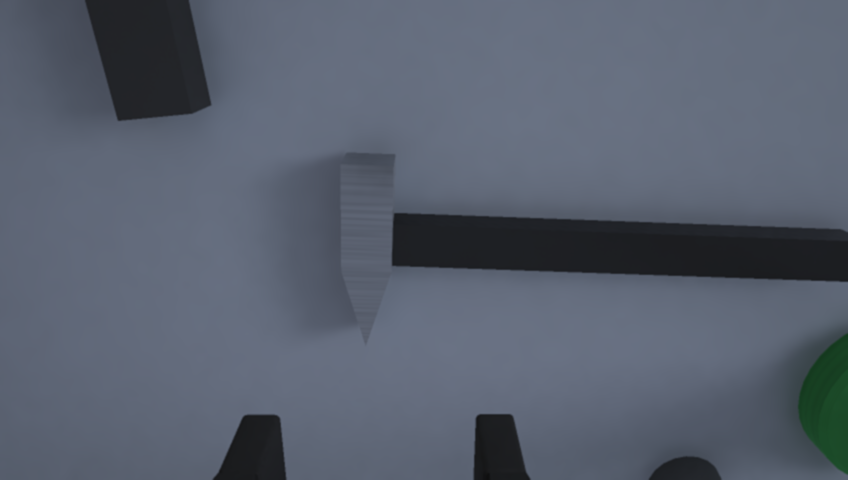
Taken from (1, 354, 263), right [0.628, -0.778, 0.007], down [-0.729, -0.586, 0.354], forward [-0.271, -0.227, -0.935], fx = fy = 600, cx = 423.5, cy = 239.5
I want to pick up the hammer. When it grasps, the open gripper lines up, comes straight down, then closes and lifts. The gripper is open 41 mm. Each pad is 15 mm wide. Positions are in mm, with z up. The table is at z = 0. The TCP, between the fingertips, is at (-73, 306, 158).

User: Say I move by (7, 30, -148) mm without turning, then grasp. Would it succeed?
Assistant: Yes.

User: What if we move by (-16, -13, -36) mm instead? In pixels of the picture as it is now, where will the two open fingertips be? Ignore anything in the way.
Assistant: (316, 421) and (461, 421)

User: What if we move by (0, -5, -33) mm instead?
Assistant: (324, 372) and (476, 372)

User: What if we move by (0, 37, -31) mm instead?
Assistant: (185, 287) and (350, 287)

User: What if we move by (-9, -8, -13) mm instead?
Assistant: (300, 451) and (469, 450)
